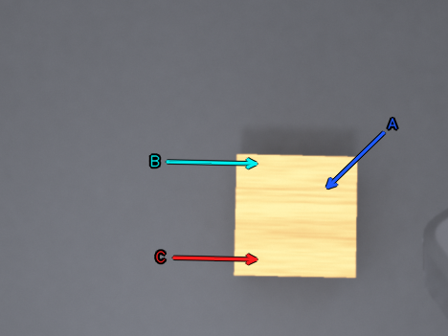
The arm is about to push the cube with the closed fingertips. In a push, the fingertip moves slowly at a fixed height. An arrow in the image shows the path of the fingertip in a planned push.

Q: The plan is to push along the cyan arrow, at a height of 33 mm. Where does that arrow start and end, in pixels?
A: From [167, 161] to [255, 163]

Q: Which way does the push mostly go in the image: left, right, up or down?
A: right

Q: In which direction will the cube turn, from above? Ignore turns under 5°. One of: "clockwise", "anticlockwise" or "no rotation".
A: clockwise
